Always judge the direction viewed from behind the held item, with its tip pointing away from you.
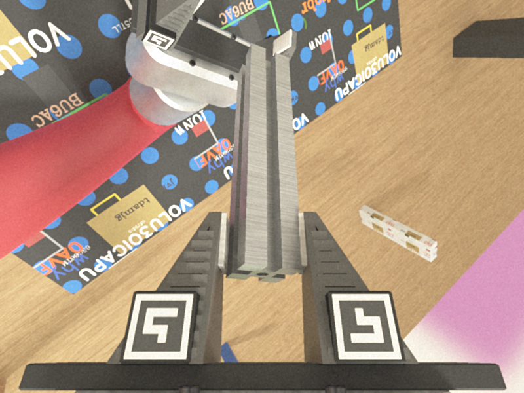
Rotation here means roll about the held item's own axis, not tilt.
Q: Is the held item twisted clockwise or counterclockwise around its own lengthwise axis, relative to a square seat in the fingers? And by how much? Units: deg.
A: Clockwise, 23 deg
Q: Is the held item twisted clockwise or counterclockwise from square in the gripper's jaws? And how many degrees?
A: Clockwise, 23 deg
